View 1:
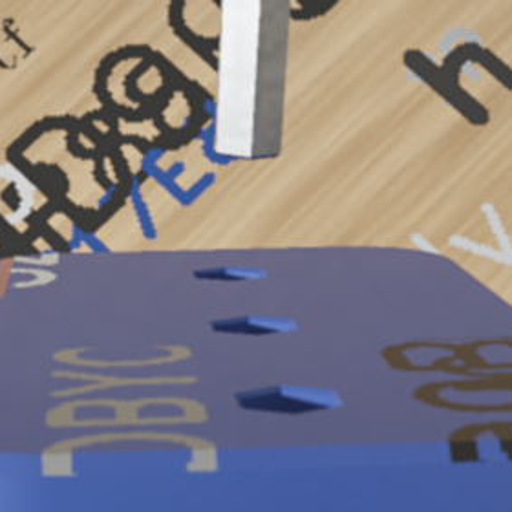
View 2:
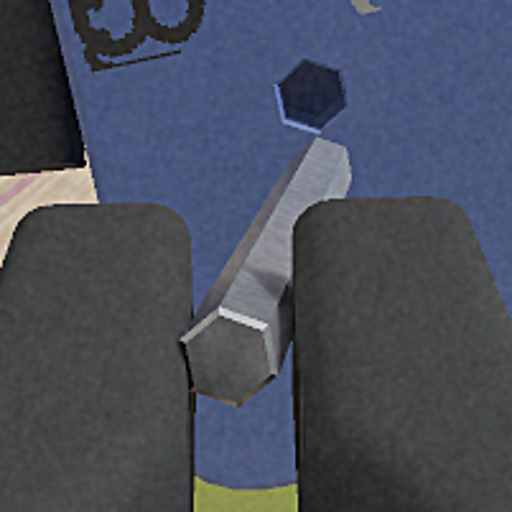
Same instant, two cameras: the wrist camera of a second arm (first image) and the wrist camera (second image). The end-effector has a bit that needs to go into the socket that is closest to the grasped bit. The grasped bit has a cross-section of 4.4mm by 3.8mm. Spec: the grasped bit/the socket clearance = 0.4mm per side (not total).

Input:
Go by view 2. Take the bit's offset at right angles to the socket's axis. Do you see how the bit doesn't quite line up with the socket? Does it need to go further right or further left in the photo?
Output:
It needs to go further left.
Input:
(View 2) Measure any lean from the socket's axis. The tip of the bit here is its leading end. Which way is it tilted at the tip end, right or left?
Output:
right
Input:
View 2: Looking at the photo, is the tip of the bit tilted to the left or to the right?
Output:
To the right.
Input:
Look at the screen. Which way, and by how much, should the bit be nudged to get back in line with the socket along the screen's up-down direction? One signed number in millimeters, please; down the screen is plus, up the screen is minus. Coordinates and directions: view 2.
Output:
-3.1 mm
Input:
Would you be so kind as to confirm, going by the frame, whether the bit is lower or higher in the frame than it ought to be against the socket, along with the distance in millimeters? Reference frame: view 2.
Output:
Lower, 3.1 mm
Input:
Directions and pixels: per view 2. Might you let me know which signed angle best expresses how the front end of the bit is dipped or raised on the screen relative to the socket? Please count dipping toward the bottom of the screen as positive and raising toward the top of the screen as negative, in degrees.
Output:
+6°
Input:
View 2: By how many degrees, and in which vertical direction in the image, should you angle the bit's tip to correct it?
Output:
6° up
